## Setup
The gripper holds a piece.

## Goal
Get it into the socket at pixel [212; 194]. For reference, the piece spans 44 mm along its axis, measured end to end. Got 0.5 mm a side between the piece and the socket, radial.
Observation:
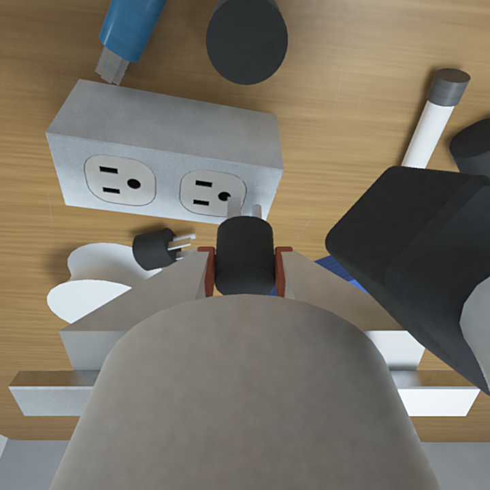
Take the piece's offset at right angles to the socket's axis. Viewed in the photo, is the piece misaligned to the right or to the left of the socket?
Right

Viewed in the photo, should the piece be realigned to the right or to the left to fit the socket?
Left

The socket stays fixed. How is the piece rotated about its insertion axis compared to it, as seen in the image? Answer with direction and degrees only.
counterclockwise 11 degrees

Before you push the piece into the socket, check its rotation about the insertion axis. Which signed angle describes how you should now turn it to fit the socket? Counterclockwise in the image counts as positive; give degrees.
-11°

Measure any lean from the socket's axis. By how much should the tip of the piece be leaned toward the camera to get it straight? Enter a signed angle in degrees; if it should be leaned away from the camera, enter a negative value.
-3°

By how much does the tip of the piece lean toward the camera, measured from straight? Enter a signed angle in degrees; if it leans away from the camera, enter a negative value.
3°

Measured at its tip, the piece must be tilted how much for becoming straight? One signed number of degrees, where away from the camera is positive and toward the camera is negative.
+3°

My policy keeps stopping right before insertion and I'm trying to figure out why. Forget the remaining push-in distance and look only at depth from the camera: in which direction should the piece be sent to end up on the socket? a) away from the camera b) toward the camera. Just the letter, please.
b
